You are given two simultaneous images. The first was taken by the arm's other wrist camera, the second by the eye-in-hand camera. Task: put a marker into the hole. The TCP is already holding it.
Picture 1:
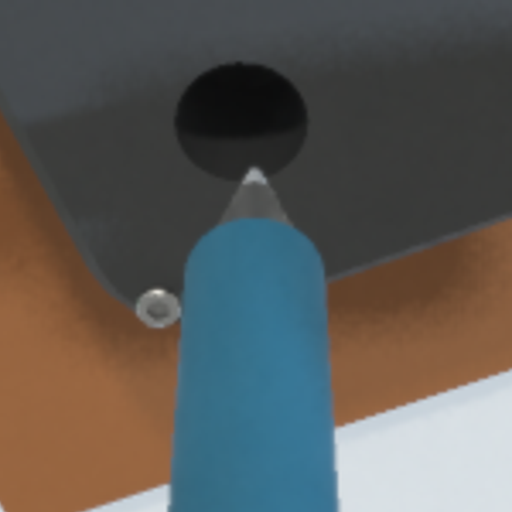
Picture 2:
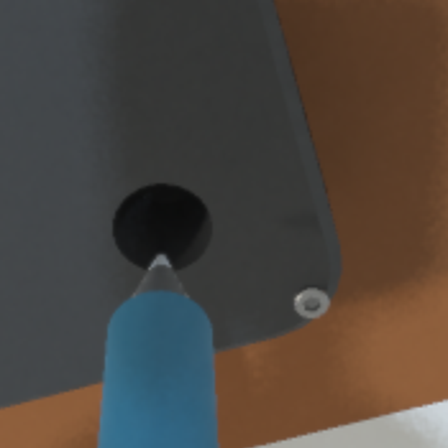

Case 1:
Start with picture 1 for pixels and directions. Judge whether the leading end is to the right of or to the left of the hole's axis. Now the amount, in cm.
Right, 0.13 cm

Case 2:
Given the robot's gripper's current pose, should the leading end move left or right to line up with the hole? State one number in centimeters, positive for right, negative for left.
-0.13

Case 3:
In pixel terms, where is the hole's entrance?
(241, 123)

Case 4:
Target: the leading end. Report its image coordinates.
(255, 174)

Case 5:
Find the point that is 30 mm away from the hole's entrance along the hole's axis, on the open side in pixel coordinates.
(238, 290)

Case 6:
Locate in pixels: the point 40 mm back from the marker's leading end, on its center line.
(253, 446)

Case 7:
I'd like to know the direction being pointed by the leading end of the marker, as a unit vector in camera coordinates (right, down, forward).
[0.01, -0.51, 0.86]

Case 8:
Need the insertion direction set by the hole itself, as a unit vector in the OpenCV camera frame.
[0.01, -0.51, 0.86]

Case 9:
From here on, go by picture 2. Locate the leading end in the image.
(161, 259)

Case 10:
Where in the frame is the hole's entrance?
(162, 228)

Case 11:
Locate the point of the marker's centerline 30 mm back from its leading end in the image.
(158, 400)

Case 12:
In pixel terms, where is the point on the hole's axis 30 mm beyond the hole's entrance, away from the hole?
(160, 353)

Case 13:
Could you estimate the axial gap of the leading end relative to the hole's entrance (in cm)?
1.07 cm

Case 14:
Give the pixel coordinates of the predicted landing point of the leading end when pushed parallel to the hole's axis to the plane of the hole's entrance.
(161, 219)

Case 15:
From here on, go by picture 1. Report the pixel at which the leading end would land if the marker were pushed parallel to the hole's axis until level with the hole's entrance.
(255, 121)
